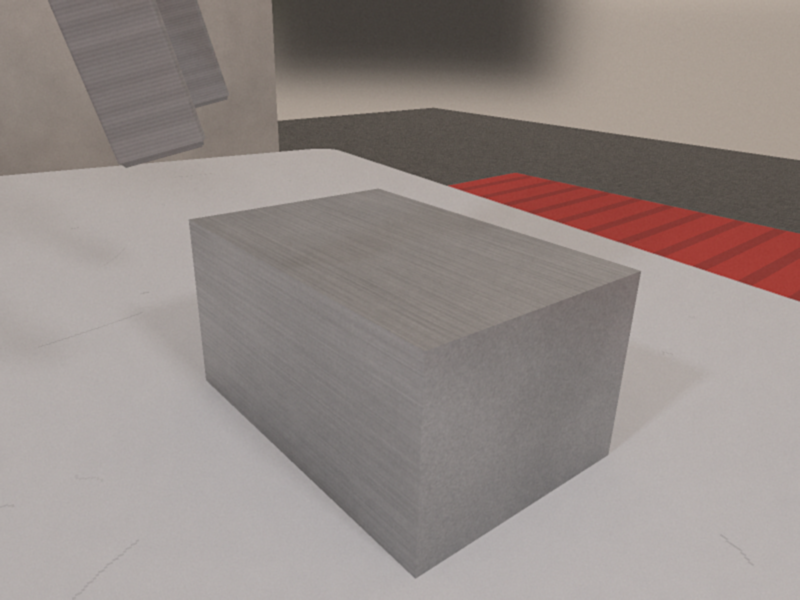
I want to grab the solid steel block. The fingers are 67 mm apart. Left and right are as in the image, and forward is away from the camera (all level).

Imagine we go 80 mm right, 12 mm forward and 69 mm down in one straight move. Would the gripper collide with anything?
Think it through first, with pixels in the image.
Path of the gripper's tip: [189, 124] to [530, 389]
Height above the table: 72 mm to 3 mm
After 39 mm, a finger hits the solid steel block at [299, 202].
Answer: Yes.
